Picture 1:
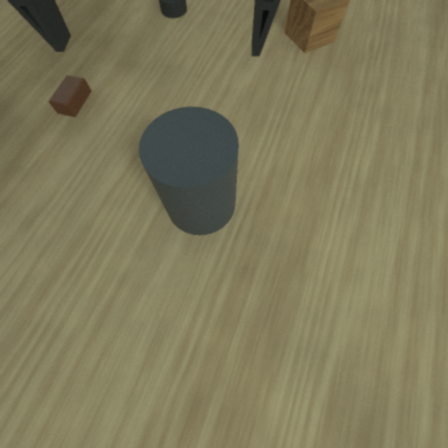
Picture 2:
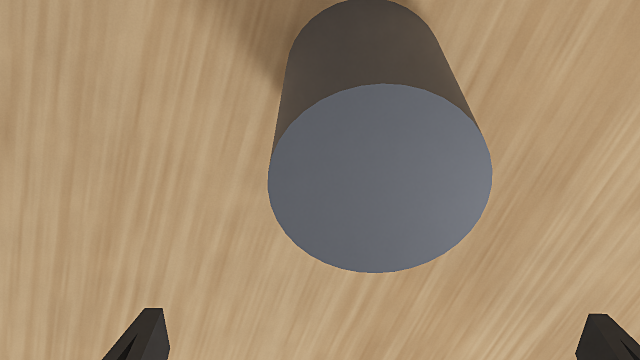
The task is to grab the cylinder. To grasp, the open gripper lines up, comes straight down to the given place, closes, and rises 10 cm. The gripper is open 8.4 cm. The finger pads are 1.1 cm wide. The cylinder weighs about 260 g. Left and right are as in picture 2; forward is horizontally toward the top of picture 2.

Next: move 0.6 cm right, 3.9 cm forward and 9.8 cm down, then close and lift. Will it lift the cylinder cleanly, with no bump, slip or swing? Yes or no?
No

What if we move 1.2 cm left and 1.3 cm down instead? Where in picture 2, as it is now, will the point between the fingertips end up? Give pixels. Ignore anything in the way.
[314, 287]

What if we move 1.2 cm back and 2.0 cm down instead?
[365, 303]

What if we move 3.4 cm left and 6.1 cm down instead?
[244, 173]

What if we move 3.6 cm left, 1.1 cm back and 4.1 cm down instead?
[228, 247]

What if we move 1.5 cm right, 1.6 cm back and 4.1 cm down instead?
[416, 260]

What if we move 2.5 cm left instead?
[249, 330]
